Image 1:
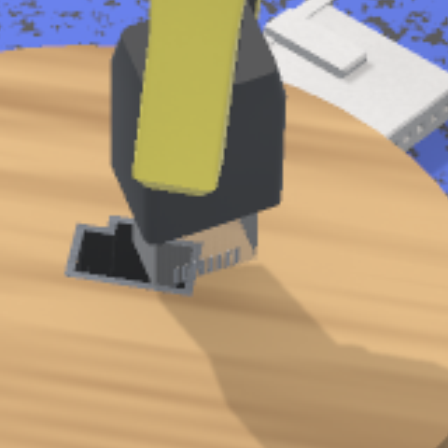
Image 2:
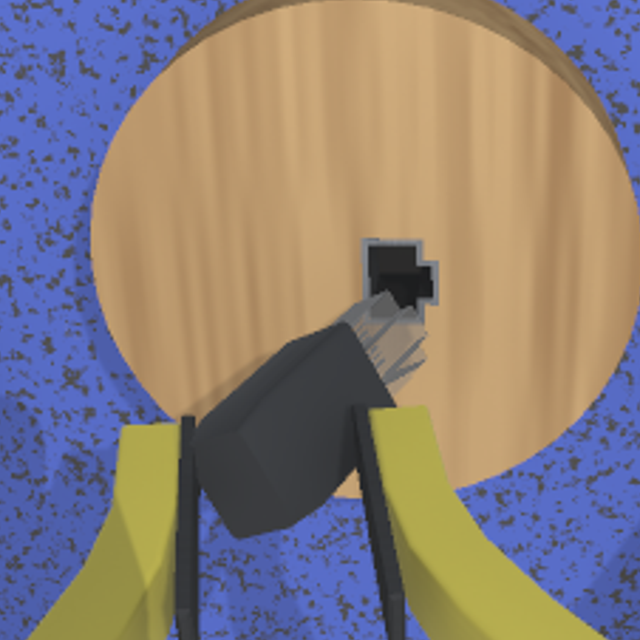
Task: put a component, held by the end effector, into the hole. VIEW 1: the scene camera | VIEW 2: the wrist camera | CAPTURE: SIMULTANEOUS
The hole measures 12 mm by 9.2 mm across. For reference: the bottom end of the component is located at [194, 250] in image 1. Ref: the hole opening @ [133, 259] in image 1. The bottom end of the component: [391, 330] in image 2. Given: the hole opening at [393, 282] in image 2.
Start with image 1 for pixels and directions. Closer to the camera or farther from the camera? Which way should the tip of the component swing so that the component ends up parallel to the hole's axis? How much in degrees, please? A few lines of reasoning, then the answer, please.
Tip at [194, 250]
10 mm back along its center line: [195, 206]
If it were straight, that would be at [201, 180]
The difference has a component of 21.2 px closer to the camera
At about 6.11 px/mm, that's 21.2 / 6.11 = 3.5 mm
Its back end leans asin(3.5 / 10) = 20° that way, so its tip points farther from the camera
Final answer: closer, 20°

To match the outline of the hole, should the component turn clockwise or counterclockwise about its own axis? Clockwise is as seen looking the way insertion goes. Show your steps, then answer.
Across its tip, its midline runs from [144, 267] to [244, 234]
Matched to the hole, that would run from [141, 242] to [248, 258]
So it's rolled about 30° counterclockwise
Final answer: clockwise
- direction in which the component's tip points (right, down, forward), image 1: [0.12, 0.53, 0.84]
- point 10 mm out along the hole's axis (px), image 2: [387, 314]
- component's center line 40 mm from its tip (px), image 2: [249, 473]
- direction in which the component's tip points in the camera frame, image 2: [0.44, -0.25, 0.86]
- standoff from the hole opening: 2.9 mm
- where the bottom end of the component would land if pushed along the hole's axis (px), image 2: [392, 321]
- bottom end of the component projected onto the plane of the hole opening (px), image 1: [192, 270]
